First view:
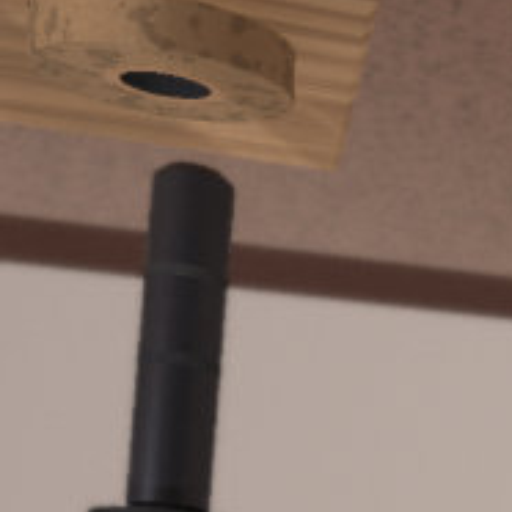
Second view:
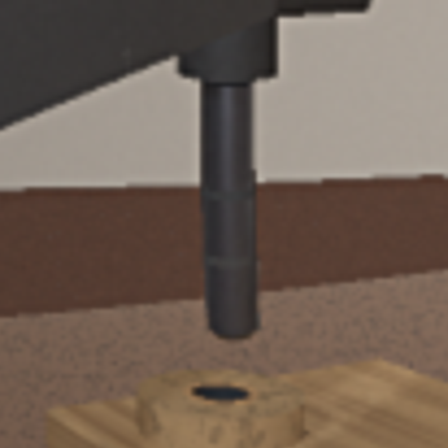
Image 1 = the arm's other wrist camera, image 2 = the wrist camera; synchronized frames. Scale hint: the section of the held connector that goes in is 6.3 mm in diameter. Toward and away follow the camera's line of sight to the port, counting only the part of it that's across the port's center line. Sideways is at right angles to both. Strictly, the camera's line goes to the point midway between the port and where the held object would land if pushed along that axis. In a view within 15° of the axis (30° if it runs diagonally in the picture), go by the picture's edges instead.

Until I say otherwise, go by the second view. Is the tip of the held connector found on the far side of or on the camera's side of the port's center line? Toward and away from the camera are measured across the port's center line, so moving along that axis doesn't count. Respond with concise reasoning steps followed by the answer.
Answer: The second view: tip at (233, 334), port at (221, 393)
The first view: tip at (195, 172), port at (165, 84)
Let g be the gap along the axis, d the offset away from the second view's camera, and s the offset to the right in the second view
s ≈ 1.5 mm
In the second view it looks 6.8 mm out along the axis: 0.96 g + 0.29 d = 6.8
In the first view it looks 2.3 mm across the axis (right is positive): 0.85 d - 0.53 s = 2.3
Solving: g = 6.0 mm, d = 3.6 mm
So: Far side

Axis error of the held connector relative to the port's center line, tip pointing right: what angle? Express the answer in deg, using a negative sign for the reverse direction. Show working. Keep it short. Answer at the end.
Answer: Tip at (233, 334)
30 mm back along its center line: (227, 73)
If it were straight, that would be at (243, 71)
The difference has a component of 16.1 px left
At about 8.79 px/mm, that's 16.1 / 8.79 = 1.8 mm
Its rear end leans asin(1.8 / 30) = 3° that way, so its tip points right
So: 3
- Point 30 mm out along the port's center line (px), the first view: (158, 449)
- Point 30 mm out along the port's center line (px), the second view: (227, 127)
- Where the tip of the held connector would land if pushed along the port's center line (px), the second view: (233, 384)
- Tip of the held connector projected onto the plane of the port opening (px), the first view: (196, 101)

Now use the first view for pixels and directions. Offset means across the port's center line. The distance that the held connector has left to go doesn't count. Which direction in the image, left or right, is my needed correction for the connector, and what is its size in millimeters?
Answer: Left, 2.3 mm

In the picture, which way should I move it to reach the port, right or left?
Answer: left
